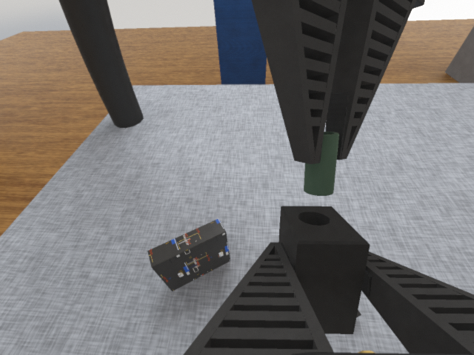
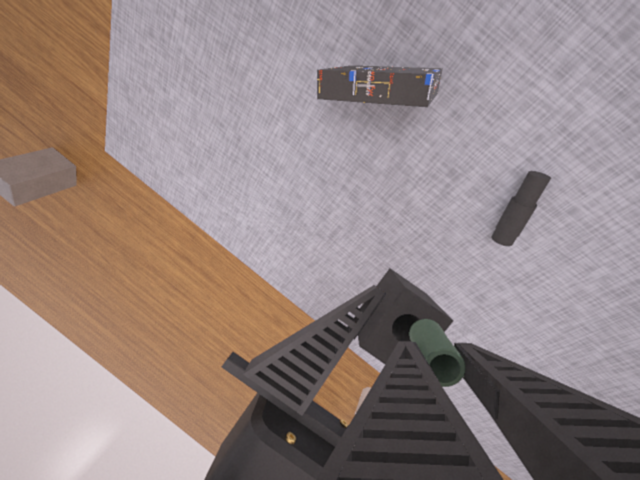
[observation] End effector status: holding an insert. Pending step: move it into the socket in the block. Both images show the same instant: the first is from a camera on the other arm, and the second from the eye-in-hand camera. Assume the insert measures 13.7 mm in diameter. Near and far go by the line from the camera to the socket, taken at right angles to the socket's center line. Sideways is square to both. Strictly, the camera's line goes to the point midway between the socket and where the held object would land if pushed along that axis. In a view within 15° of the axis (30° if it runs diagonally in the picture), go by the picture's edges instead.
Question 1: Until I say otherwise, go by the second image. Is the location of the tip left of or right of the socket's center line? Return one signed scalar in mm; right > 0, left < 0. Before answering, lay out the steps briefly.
Tip at (426, 334), socket at (407, 329)
Gap along the axis ≈ 12.0 mm
Pushed straight in, it lands at (418, 323)
Its miss has a component of 12.4 px right
Scale that way ≈ 2.15 px/mm
Offset = 12.4 / 2.15 = 5.8 mm
Answer: +5.8

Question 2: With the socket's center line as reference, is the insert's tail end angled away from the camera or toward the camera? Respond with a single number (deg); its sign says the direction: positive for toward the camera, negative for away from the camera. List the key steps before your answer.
If it were straight, the insert would be seen about 27° from end-on
It's seen about 26° from end-on
Its tail end leans 27 - 26 = 1° toward the camera, so its tip points away from the camera
Answer: +1
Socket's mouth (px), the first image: (313, 218)
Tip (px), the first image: (318, 190)
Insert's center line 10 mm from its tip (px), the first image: (319, 170)
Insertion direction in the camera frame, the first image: [0.00, 0.96, 0.27]
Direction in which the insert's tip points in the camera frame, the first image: [0.04, 0.96, 0.29]
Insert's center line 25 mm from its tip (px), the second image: (442, 364)
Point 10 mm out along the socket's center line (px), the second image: (412, 338)
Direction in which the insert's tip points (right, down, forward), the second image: [0.13, -0.10, 0.99]
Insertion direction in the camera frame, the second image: [0.08, -0.10, 0.99]
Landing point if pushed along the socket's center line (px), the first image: (315, 213)

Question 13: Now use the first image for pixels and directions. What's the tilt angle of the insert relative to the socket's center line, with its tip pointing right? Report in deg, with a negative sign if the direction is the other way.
+2
